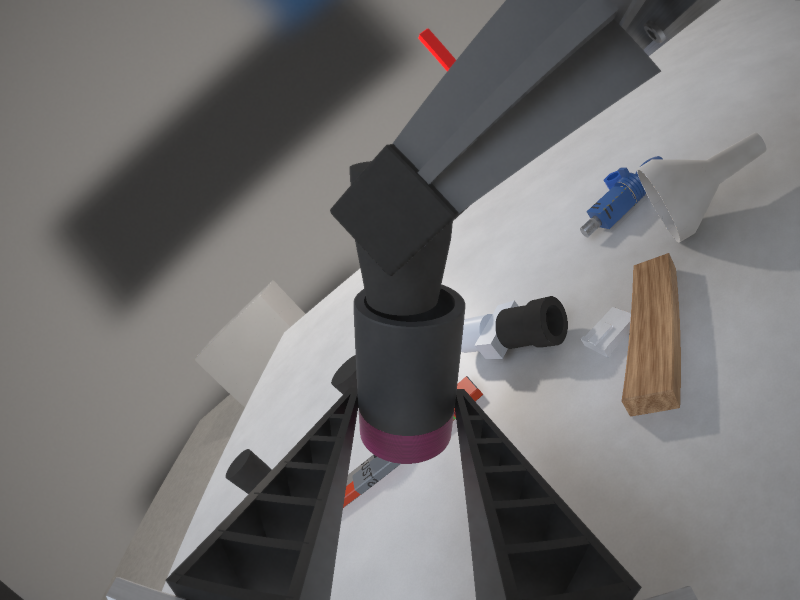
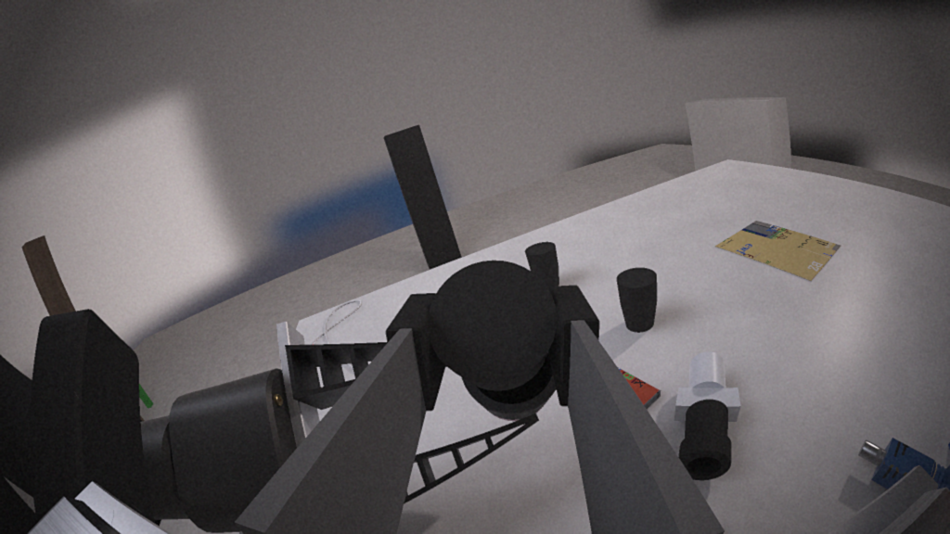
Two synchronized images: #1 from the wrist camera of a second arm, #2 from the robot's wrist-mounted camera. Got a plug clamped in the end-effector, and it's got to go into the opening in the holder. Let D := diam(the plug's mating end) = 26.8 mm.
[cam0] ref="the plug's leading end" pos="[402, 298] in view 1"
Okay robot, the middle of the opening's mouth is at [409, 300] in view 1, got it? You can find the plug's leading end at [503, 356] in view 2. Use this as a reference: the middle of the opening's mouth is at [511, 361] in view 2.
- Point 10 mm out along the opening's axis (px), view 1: [410, 269]
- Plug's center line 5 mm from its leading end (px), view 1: [402, 282]
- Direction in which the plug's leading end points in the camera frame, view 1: [-0.01, 0.89, 0.45]
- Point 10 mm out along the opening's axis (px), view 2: [511, 354]
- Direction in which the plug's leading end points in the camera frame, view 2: [0.14, 0.45, 0.88]
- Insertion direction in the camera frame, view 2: [0.12, 0.45, 0.88]
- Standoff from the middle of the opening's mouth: 1 mm
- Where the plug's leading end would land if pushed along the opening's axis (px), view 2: [503, 357]
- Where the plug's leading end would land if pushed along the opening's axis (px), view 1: [402, 302]
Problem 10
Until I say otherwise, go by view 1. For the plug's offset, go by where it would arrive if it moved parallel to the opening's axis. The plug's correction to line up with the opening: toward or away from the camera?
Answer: Away
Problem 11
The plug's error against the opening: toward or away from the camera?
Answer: Toward
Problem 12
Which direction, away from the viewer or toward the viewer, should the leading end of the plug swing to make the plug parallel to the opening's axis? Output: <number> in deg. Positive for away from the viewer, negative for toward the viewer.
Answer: -1
